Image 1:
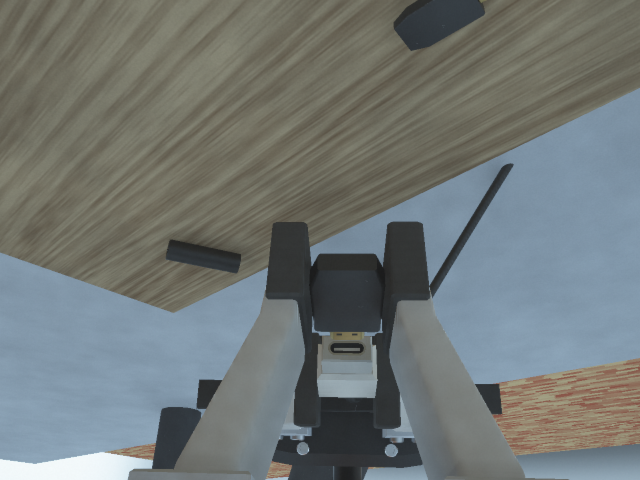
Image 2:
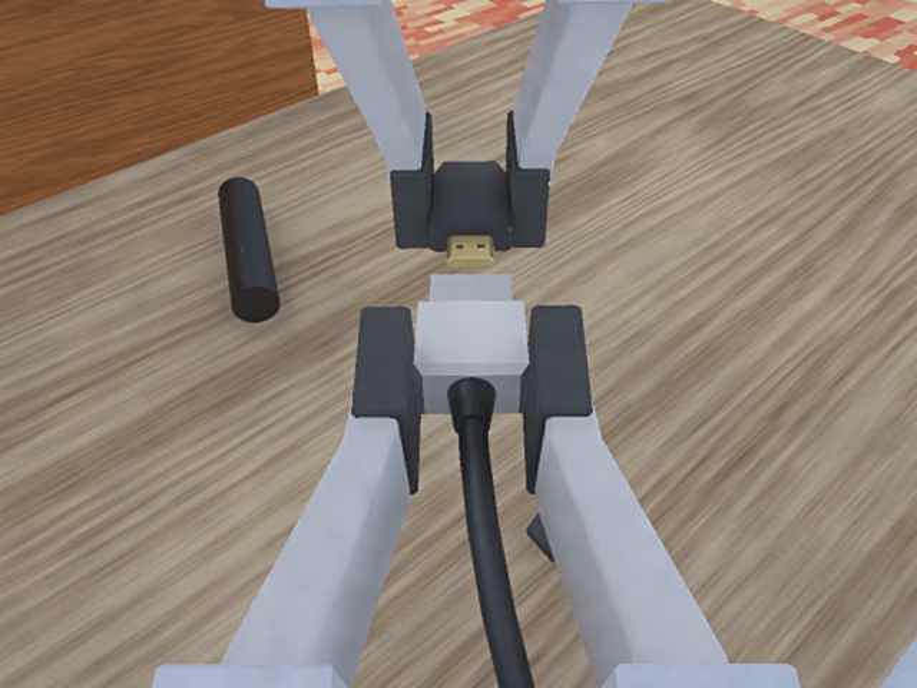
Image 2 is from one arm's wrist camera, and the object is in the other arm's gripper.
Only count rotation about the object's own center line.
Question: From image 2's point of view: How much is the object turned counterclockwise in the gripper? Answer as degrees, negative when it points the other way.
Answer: 0

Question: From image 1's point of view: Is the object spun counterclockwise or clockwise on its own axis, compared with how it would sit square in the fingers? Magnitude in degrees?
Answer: 0 degrees
